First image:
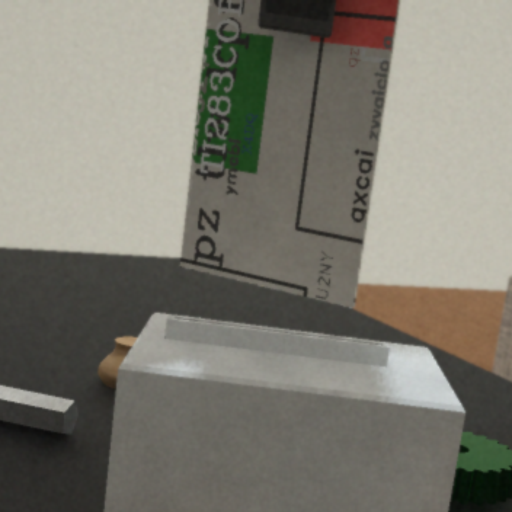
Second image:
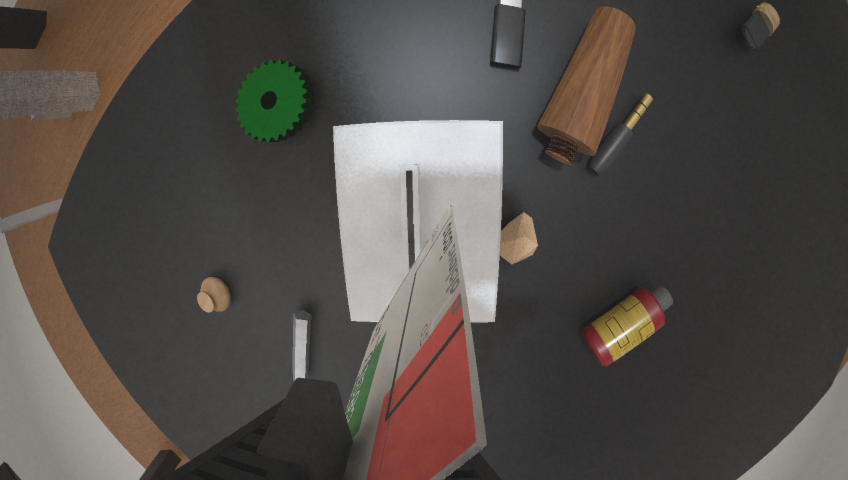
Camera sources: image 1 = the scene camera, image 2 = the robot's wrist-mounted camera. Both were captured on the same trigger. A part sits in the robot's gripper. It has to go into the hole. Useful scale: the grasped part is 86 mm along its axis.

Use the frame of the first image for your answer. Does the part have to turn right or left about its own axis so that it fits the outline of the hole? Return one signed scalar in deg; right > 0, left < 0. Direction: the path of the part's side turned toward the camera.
31
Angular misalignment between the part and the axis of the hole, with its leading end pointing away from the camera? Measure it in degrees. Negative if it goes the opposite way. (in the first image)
0
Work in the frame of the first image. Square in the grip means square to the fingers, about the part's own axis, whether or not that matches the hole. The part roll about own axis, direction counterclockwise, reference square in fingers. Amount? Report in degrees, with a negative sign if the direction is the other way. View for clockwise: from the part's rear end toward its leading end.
-31
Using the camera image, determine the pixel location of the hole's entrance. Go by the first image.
[279, 330]
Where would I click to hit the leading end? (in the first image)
[263, 286]
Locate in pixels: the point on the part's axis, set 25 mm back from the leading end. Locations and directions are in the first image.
[275, 191]
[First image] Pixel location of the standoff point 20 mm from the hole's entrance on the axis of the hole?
[289, 256]
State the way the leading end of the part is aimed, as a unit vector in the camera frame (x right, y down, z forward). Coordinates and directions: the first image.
[-0.14, 0.96, 0.22]
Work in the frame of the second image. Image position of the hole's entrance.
[411, 246]
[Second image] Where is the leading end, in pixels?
[409, 272]
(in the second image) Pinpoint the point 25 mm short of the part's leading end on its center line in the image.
[400, 307]
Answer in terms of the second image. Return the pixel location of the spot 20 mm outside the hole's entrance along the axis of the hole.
[405, 266]
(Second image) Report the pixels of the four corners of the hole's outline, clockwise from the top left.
[405, 171], [412, 171], [416, 311], [411, 311]
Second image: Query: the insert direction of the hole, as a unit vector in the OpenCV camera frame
[0.03, -0.31, 0.95]
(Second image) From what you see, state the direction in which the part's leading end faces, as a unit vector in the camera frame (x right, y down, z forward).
[0.03, -0.31, 0.95]
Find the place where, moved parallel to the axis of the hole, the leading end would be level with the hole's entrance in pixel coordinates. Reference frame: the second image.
[412, 260]
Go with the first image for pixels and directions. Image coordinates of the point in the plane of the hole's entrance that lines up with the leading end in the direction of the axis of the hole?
[258, 328]
